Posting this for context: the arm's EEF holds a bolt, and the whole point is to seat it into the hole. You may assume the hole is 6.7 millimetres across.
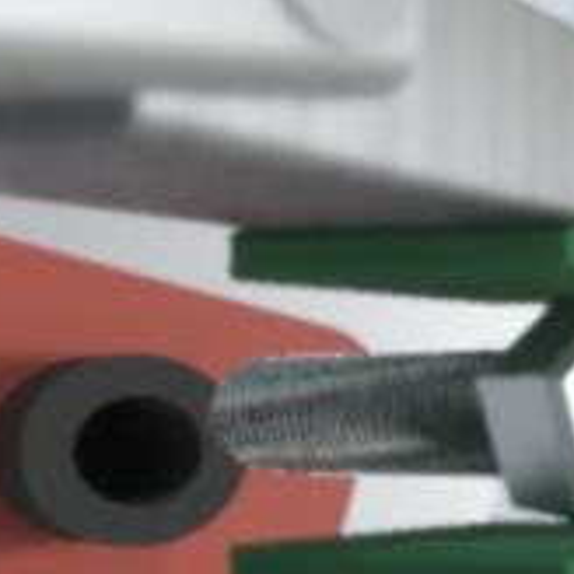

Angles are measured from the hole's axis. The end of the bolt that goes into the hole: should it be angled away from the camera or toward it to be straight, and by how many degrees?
Away from the camera, 5.3°

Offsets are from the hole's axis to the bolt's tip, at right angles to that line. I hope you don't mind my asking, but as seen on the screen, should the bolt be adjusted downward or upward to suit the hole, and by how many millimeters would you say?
Downward, 2 mm
